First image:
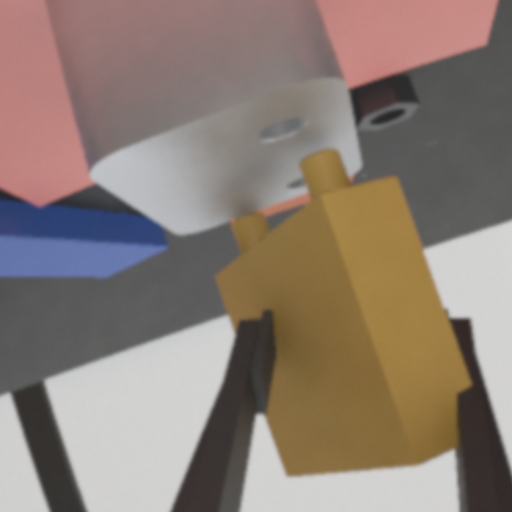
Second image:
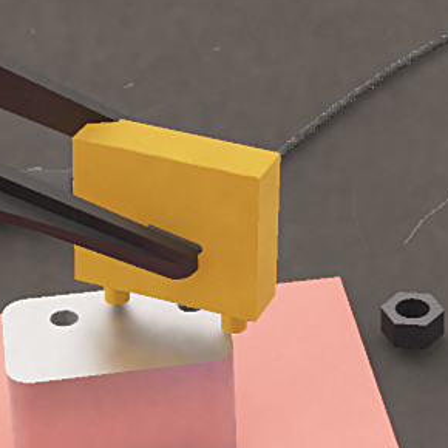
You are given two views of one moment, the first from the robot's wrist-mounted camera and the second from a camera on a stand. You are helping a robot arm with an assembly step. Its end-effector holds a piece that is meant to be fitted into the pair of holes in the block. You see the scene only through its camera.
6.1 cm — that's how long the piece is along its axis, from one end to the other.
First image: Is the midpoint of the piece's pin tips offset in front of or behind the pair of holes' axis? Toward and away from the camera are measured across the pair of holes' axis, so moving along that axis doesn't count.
Behind

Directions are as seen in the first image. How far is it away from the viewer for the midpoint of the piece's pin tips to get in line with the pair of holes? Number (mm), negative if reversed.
-14.5

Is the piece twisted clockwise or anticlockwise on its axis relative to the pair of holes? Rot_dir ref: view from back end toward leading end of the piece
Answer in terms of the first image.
Clockwise

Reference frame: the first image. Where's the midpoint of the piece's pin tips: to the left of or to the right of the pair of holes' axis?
Left

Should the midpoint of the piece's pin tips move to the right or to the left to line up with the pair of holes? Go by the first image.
Right

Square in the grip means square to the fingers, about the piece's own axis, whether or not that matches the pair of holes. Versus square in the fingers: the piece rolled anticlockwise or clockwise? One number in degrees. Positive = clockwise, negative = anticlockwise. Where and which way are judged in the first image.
+31.5

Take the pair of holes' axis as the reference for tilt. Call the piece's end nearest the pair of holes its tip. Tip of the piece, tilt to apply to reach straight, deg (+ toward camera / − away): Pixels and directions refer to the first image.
-2.6°

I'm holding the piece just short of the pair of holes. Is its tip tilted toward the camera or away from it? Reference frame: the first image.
Toward the camera.
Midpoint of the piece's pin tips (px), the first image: x=279, y=189
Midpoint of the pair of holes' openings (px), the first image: x=295, y=158
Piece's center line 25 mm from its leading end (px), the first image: x=317, y=298
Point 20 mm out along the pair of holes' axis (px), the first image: x=327, y=252
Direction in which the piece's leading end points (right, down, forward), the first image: [-0.34, -0.94, -0.02]
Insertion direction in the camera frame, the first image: [-0.33, -0.94, 0.03]
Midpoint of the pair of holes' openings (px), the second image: x=128, y=310
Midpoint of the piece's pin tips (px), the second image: x=175, y=313
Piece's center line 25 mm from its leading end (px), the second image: x=175, y=246
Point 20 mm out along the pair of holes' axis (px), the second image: x=125, y=258
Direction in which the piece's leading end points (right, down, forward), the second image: [-0.05, 0.89, 0.45]
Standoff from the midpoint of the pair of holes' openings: 1.1 mm
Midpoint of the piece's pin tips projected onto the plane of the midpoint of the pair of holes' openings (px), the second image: x=175, y=316
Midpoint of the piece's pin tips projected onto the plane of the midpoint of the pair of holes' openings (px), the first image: x=277, y=184

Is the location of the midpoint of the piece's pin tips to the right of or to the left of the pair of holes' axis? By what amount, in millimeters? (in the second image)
14.7 mm right

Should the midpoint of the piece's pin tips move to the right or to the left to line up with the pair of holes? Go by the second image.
Left
